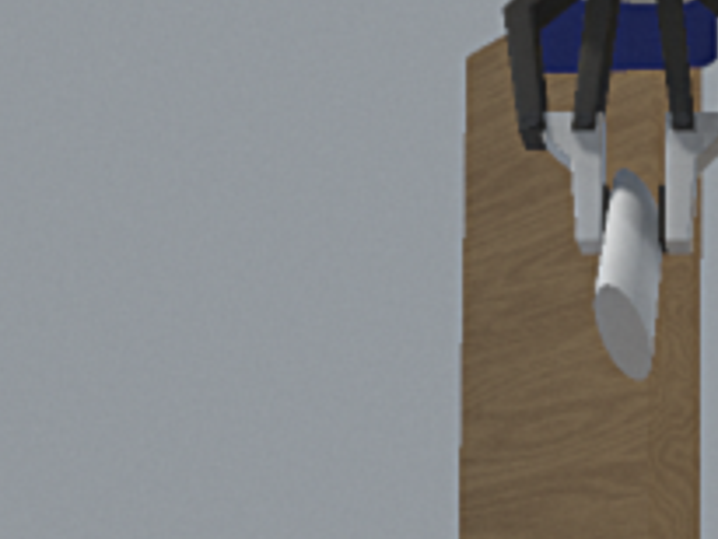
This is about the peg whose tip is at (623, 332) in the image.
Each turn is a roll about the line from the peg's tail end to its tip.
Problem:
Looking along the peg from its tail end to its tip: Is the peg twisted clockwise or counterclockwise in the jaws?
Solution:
Clockwise
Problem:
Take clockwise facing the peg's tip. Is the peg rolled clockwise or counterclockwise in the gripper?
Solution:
Counterclockwise
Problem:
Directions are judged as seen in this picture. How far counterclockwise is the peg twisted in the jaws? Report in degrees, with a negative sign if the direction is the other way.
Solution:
20
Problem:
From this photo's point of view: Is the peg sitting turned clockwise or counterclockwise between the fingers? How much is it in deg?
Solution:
20 deg counterclockwise
